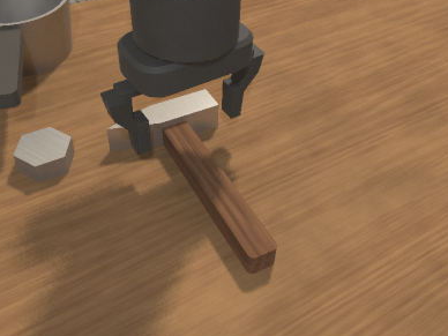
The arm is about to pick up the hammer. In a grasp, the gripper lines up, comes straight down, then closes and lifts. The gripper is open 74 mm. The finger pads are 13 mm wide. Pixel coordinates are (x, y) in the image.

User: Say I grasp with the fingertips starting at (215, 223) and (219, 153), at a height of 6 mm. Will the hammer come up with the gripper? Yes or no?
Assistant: No
